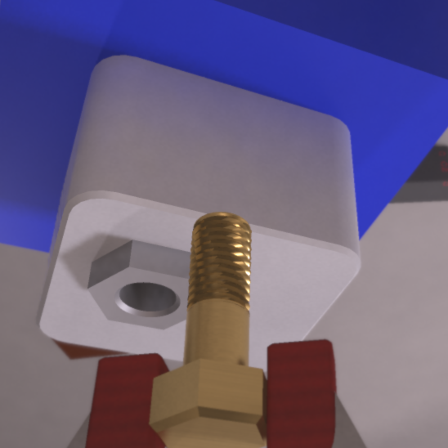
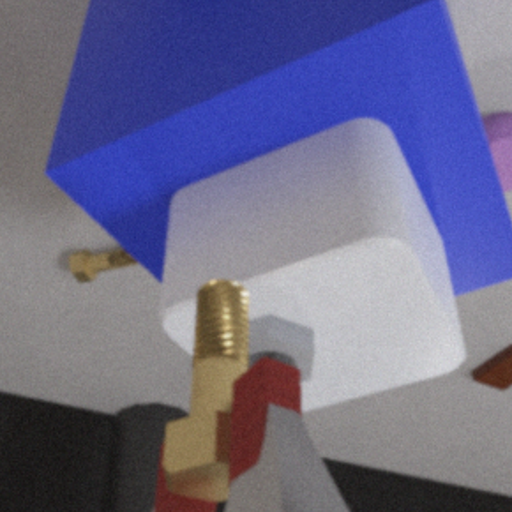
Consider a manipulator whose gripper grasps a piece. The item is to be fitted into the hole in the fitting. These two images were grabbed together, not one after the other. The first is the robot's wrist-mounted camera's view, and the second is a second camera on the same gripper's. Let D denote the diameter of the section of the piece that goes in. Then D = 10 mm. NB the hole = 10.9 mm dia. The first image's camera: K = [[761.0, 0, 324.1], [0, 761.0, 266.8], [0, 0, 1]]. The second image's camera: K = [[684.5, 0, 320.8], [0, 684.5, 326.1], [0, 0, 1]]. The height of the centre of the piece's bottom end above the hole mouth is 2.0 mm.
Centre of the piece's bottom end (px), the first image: (222, 228)
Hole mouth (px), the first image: (147, 300)
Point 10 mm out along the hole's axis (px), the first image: (142, 345)
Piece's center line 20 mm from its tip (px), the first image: (217, 332)
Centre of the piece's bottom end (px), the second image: (223, 294)
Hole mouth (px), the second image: (268, 366)
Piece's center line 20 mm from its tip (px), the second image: (219, 386)
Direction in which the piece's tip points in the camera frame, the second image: [-0.06, -0.81, 0.58]
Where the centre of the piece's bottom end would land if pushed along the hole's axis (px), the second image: (223, 286)
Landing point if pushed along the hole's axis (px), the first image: (222, 219)
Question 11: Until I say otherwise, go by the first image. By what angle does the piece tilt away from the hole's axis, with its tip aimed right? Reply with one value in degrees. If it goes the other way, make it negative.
0
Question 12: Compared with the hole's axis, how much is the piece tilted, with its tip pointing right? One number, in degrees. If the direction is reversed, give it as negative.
0
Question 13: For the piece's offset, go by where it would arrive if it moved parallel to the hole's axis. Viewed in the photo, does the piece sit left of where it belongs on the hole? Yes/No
No
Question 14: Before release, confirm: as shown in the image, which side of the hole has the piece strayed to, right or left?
Right
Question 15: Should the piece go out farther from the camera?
Yes
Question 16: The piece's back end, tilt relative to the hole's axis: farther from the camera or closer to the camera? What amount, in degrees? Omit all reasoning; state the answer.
0°
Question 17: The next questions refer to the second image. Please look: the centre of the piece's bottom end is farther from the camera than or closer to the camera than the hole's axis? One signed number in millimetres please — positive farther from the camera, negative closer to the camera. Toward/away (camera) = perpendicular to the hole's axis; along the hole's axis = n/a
-28.2
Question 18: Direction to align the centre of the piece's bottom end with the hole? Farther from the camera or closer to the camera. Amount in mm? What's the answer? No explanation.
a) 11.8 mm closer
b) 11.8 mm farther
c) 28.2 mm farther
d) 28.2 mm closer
c
